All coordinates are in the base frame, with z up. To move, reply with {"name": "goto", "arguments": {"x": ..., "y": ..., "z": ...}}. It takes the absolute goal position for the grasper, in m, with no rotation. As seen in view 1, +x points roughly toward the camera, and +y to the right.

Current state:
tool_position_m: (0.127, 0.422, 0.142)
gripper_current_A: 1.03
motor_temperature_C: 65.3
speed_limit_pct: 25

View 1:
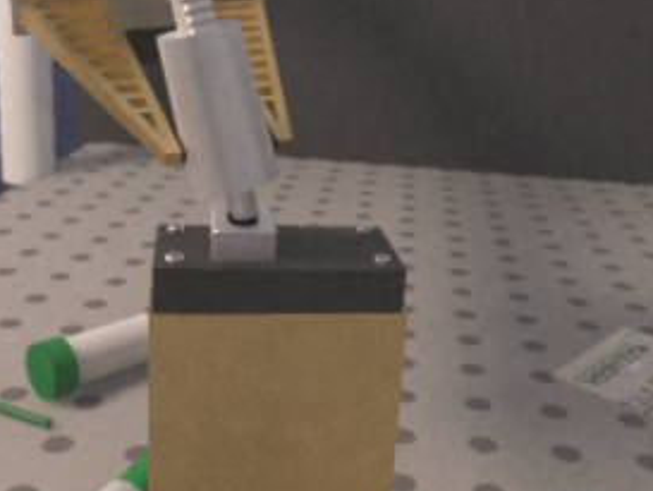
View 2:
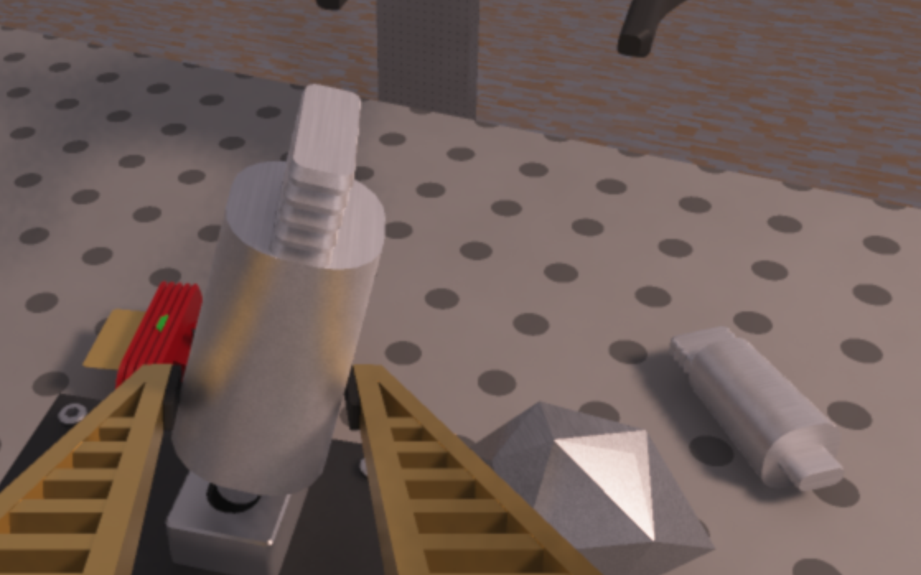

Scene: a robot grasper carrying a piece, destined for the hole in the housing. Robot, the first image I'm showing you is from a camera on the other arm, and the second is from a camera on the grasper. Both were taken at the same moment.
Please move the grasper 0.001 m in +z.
{"name": "goto", "arguments": {"x": 0.127, "y": 0.422, "z": 0.143}}
